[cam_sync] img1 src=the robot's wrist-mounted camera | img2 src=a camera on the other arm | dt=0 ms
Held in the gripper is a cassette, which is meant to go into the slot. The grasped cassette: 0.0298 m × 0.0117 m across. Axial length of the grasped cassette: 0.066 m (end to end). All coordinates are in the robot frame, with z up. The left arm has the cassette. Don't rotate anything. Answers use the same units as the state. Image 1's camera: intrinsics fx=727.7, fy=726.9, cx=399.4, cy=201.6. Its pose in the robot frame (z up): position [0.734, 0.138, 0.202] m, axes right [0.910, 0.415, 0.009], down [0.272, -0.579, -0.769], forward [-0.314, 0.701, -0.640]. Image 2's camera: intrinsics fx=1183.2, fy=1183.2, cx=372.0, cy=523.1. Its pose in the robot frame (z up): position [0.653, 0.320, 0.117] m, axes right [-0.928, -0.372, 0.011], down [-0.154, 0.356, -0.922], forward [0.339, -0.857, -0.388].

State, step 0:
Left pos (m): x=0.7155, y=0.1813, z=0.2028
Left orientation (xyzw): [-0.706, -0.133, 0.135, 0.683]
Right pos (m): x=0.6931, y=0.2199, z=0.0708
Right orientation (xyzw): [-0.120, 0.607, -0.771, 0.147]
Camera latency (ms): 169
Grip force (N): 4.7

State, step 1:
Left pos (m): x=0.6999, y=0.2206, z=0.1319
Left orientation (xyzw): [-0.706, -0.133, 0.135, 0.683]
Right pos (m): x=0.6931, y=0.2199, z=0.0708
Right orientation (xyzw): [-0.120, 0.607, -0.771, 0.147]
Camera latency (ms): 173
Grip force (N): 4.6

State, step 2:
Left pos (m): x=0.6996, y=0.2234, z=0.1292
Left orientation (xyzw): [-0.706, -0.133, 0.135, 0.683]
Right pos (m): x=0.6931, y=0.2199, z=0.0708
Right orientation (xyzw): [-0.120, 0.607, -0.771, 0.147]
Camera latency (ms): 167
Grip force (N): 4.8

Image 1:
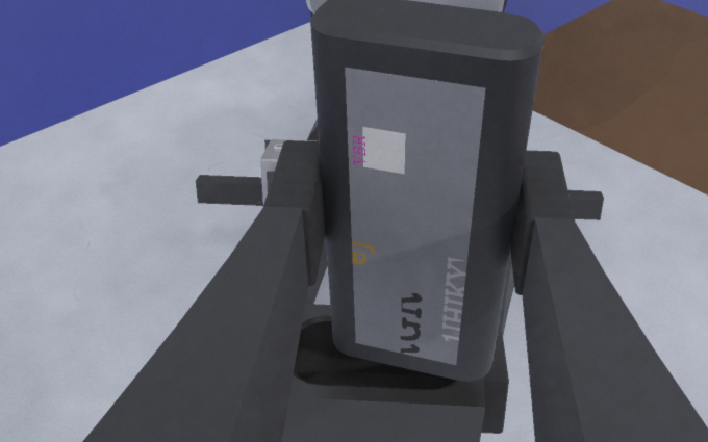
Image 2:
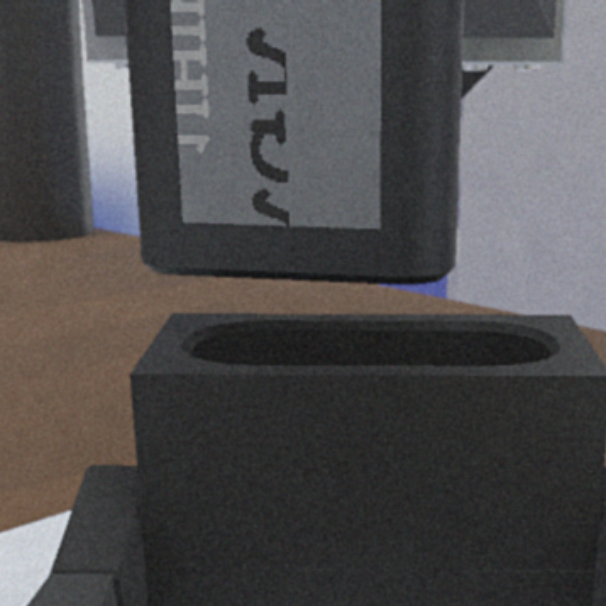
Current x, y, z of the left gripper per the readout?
x=0.6996, y=0.2234, z=0.1292
